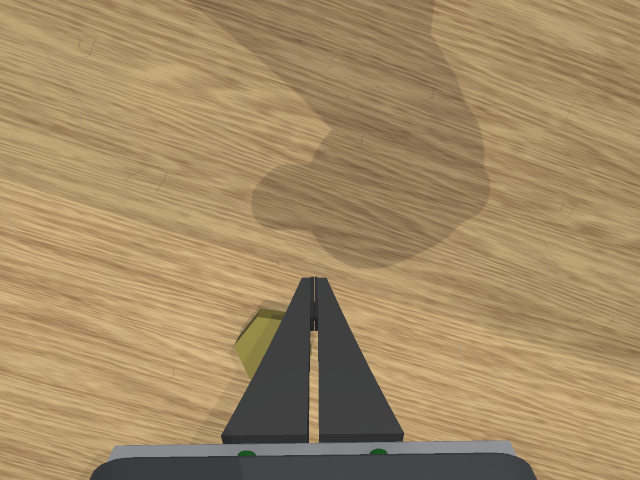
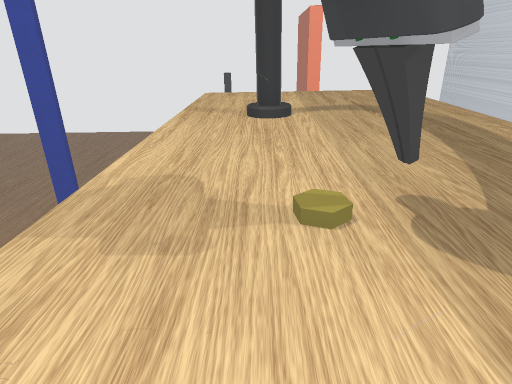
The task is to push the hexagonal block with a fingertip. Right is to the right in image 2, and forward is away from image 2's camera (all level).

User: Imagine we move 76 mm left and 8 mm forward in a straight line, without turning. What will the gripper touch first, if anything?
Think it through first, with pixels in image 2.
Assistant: Path of the gripper's tip: (408, 160) to (300, 159)
Height above the table: 47 mm to 47 mm
Nothing is in the way.
Answer: Nothing
